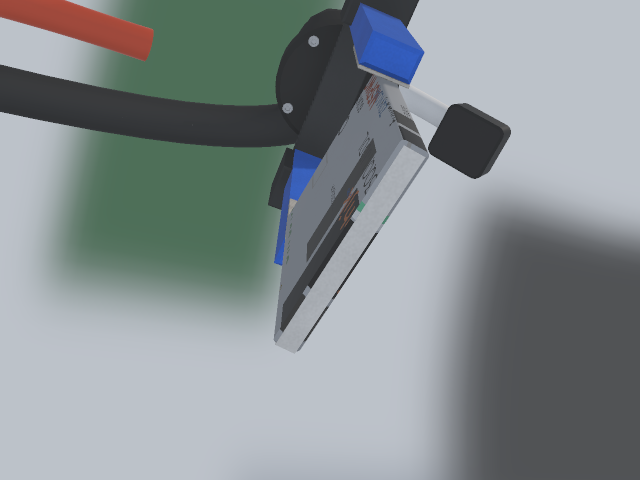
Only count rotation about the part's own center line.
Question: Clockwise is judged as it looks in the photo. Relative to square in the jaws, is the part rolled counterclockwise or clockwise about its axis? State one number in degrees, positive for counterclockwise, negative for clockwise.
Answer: -7
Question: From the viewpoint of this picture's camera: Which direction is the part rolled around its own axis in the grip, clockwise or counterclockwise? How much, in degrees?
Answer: 7 degrees clockwise
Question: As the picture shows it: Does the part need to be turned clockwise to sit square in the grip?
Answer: No
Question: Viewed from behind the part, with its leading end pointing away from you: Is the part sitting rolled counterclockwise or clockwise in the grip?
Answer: Counterclockwise
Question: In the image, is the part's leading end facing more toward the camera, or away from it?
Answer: Toward
